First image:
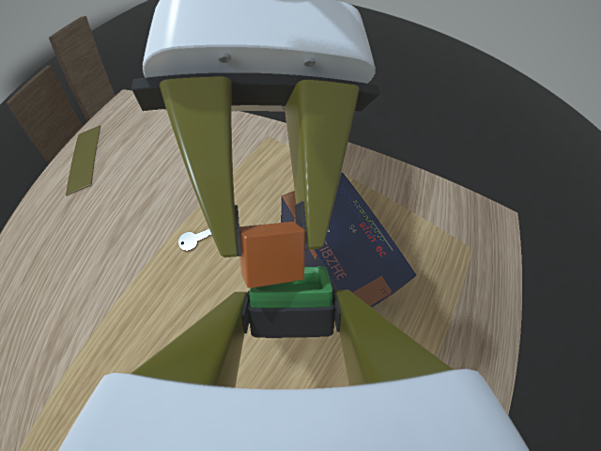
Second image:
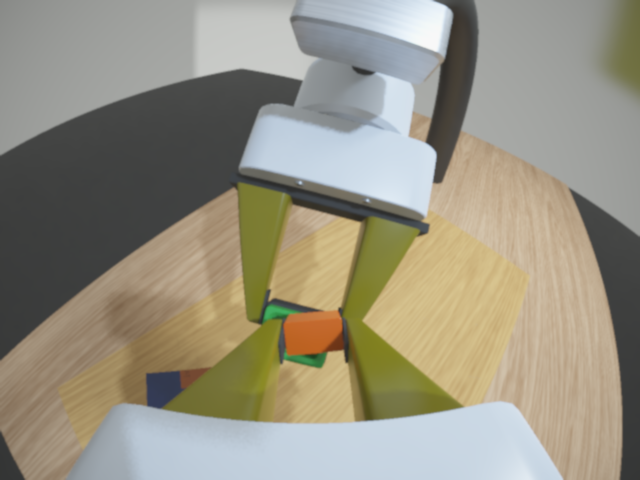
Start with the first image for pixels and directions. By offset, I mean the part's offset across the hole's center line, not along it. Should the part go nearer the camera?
No
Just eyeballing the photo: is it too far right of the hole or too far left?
It's too far left.
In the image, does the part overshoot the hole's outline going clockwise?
No.
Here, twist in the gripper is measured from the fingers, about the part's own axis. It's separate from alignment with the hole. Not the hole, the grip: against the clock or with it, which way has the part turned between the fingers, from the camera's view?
against
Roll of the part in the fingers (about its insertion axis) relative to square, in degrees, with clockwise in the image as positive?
-4°
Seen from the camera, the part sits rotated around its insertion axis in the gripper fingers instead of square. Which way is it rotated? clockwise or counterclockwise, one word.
counterclockwise
